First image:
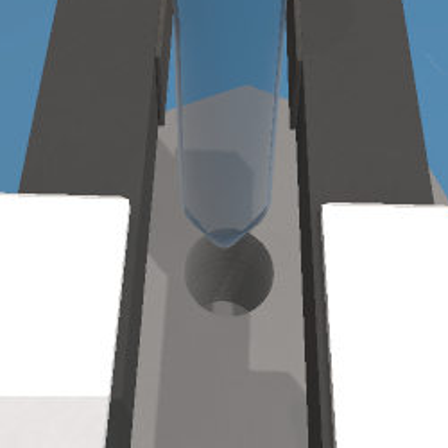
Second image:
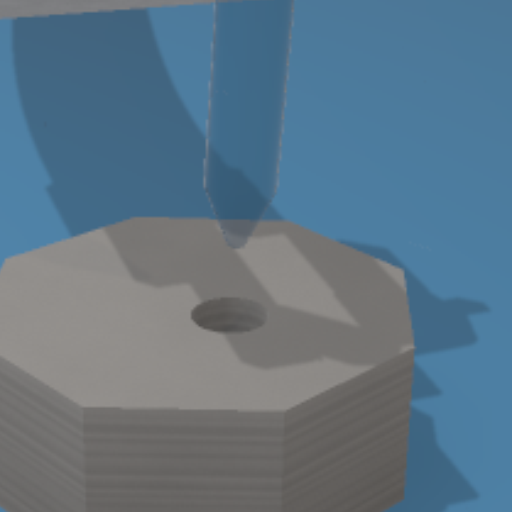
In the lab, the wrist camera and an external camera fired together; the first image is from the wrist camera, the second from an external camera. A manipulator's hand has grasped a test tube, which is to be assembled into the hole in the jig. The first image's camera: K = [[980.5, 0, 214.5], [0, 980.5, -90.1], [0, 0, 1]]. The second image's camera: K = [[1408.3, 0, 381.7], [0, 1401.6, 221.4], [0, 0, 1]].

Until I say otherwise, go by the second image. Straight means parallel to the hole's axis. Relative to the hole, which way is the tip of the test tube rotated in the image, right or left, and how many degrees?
Left, 3 degrees
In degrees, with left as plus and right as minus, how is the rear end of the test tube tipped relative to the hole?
-3°
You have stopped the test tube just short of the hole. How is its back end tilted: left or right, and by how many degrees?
Right, 3°
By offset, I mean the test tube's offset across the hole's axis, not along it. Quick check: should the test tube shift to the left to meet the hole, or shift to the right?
It should shift to the left.
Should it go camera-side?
Yes.
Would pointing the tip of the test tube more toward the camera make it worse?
No
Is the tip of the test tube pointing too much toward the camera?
No
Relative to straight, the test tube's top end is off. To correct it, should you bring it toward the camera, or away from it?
away
